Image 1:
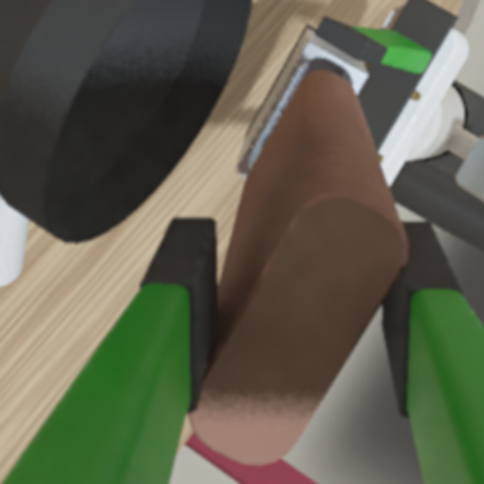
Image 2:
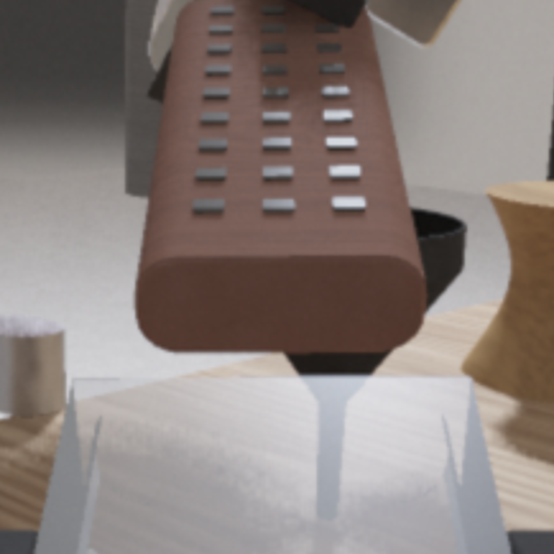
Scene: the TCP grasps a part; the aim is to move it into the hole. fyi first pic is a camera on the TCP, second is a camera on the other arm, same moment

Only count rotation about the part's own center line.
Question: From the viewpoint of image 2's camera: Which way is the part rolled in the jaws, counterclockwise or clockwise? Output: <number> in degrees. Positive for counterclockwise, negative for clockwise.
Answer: 29
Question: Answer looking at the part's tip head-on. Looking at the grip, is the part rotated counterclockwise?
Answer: yes
